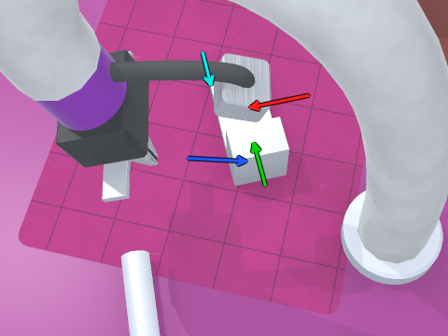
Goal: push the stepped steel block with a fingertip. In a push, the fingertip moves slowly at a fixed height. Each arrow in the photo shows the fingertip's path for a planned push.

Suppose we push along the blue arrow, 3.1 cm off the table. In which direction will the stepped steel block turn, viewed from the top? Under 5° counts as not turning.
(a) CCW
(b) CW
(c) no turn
a
